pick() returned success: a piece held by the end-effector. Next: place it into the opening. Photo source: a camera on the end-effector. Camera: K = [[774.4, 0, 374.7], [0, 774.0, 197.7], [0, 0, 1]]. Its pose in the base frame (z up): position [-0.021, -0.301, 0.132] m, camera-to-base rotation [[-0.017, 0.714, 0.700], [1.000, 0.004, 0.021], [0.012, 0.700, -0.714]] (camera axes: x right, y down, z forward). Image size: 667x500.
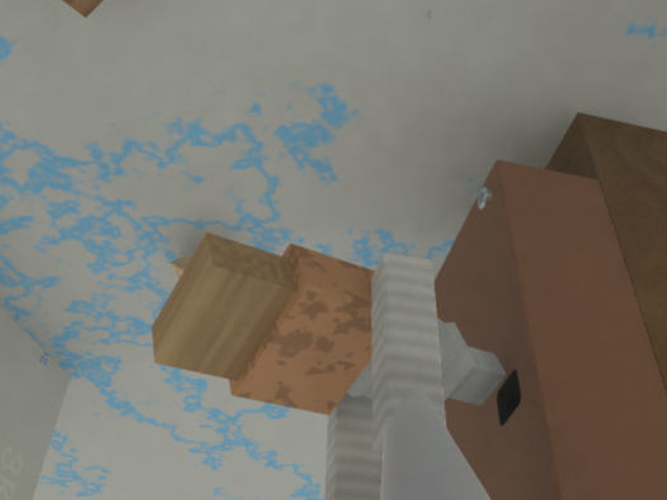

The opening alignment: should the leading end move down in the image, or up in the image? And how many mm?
Down, 2.3 mm

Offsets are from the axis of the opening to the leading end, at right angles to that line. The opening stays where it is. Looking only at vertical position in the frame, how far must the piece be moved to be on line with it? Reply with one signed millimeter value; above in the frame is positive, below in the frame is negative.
-2.3 mm

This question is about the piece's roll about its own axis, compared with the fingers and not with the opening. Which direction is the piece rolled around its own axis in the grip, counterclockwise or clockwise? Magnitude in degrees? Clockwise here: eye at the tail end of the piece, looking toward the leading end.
Counterclockwise, 14 degrees

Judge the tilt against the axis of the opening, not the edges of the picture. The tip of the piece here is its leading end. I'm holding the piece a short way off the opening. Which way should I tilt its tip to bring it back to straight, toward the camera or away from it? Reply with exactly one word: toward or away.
toward

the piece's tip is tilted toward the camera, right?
no

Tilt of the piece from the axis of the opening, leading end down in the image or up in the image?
Down

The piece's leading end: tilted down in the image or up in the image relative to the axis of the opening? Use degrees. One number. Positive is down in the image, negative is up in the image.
5

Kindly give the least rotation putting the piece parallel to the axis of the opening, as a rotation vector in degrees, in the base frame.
[7, -2, 20]

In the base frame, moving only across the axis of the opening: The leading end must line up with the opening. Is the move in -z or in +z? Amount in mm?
+z, 3.4 mm

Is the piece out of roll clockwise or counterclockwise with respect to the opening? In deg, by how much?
Counterclockwise, 15 degrees

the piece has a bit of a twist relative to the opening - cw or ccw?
ccw

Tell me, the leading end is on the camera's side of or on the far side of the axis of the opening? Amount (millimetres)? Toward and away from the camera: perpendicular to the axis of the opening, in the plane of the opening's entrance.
Far side, 2.6 mm

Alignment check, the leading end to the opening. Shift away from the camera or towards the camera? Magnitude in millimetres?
Towards, 2.6 mm

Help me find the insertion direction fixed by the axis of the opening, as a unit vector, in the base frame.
[0.25, 0.97, 0.00]
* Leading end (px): (487, 379)
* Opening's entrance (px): (508, 397)
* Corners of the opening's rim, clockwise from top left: (516, 366), (521, 400), (500, 428), (495, 395)
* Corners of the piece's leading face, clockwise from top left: (494, 352), (507, 374), (480, 407), (468, 384)
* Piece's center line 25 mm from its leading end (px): (360, 345)
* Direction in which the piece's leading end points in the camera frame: [0.81, 0.31, 0.50]
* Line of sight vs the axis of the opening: 67 degrees
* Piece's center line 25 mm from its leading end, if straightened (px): (335, 357)
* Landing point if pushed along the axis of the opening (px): (503, 381)
